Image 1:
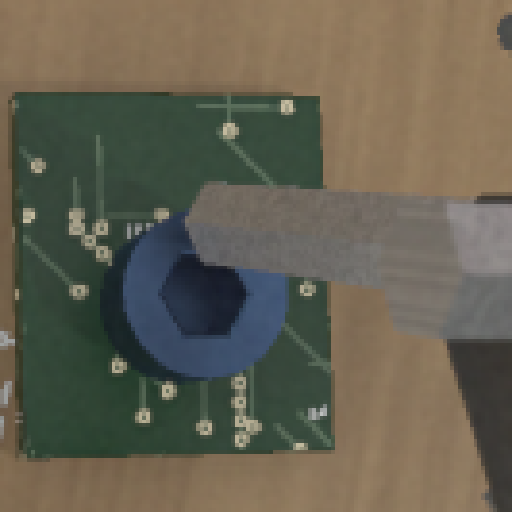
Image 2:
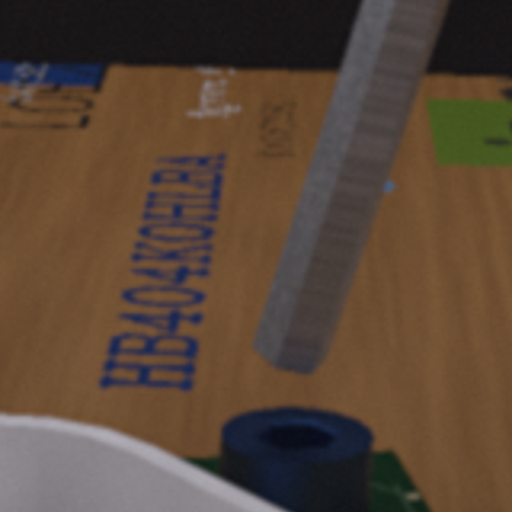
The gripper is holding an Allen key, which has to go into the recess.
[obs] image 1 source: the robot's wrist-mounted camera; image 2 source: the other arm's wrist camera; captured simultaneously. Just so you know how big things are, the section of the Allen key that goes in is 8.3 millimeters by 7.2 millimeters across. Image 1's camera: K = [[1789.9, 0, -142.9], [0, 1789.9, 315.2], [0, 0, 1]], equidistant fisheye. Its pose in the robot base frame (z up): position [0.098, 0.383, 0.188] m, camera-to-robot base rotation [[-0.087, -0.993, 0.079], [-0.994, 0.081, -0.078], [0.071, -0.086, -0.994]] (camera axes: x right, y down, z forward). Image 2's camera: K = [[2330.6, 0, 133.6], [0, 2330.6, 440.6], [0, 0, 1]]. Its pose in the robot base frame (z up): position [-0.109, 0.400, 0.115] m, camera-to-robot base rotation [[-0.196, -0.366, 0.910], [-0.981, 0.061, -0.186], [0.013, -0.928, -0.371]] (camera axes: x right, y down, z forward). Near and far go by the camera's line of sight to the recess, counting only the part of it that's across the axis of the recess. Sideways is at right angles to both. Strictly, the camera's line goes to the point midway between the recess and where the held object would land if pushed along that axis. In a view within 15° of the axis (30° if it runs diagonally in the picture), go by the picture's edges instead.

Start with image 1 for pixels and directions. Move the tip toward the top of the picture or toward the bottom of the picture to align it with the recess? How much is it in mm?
5.4 mm down

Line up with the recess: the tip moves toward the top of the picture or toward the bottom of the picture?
down

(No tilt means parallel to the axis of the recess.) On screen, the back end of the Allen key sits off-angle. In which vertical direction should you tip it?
Up

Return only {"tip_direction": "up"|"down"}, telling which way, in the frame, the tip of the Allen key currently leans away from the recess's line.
{"tip_direction": "up"}

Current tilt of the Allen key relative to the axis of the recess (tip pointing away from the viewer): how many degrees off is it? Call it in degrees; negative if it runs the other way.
-8

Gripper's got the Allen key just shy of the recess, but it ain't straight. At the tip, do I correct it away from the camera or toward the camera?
Away

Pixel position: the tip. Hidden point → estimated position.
(221, 223)

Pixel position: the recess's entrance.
(206, 292)

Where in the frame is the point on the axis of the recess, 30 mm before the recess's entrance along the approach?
(306, 255)

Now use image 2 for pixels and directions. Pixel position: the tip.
(287, 356)

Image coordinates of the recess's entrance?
(296, 434)

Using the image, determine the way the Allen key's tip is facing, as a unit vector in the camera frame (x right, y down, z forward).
[-0.25, 0.83, 0.49]

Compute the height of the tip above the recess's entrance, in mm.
6.6

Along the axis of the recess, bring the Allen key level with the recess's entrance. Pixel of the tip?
(285, 414)

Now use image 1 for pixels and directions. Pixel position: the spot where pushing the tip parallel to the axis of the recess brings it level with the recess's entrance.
(202, 232)
